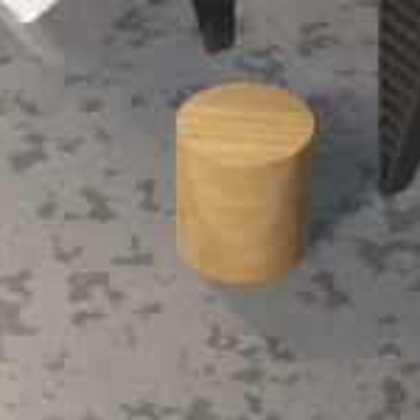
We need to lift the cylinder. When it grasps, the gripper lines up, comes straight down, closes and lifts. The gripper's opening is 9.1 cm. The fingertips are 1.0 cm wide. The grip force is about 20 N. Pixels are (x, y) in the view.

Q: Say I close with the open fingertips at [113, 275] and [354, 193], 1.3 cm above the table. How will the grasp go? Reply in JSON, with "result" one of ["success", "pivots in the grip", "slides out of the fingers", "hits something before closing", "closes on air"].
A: {"result": "success"}
